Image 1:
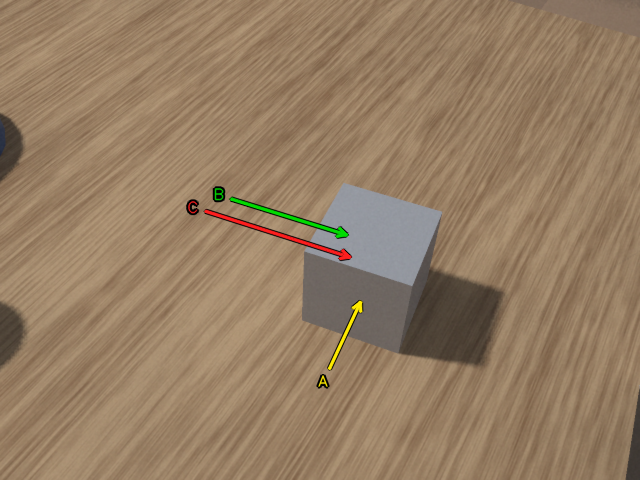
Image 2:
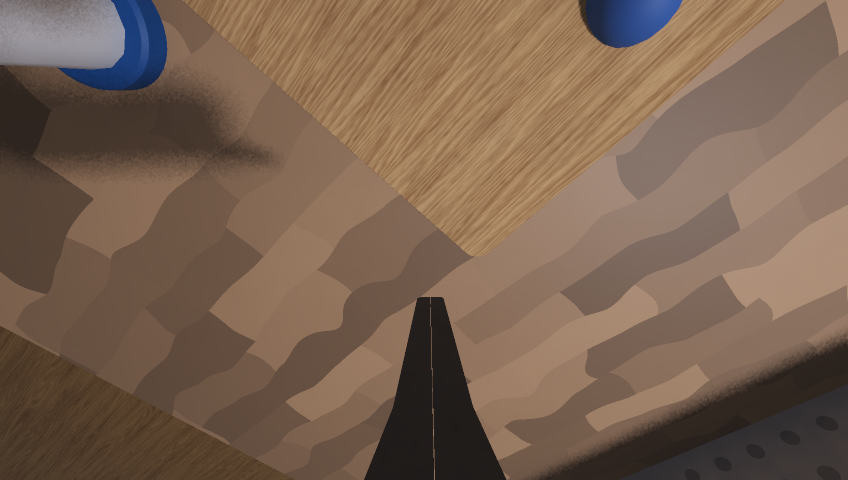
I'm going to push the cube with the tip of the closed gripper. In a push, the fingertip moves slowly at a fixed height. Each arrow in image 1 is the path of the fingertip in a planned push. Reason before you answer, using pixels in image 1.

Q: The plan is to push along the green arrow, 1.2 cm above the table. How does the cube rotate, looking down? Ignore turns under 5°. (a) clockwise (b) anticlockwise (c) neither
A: Center of mass: [370, 267]
Path: [231, 199] to [346, 234]
Looking along the push, its line passes 1.2 cm left of the center of mass.
Pushing on the left turns it clockwise.
Answer: a
